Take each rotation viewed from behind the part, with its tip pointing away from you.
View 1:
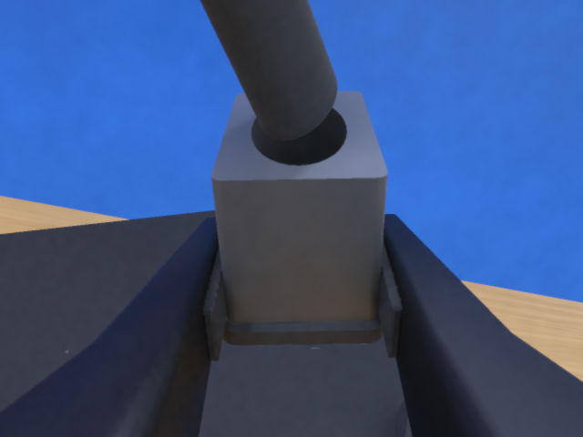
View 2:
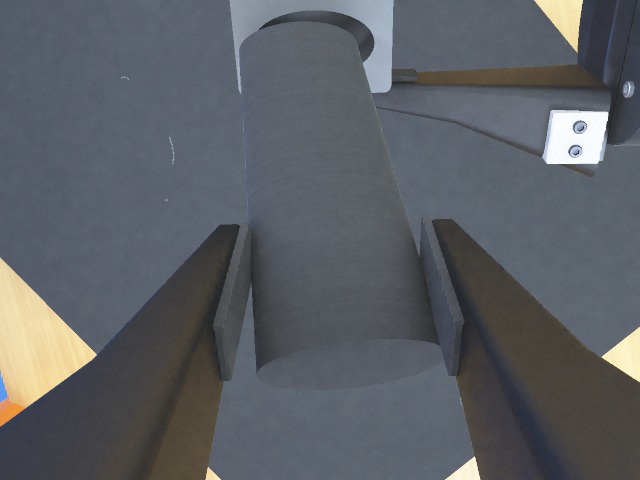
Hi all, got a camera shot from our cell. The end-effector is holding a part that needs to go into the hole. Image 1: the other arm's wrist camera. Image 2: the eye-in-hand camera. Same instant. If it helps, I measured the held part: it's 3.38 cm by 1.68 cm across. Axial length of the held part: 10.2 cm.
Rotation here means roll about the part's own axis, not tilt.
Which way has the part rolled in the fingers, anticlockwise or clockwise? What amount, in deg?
clockwise, 2 degrees

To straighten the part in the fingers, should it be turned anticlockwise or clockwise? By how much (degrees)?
anticlockwise, 2 degrees
